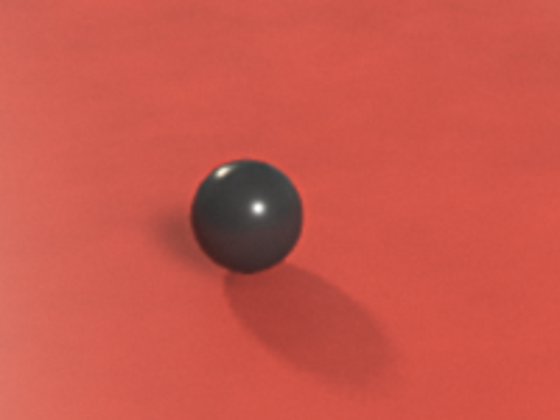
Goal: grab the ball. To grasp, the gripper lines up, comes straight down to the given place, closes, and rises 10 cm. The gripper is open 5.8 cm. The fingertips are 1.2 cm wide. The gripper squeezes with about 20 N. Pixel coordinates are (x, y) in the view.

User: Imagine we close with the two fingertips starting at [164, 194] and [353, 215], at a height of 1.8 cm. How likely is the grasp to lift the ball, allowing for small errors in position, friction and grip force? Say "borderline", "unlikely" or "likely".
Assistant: likely
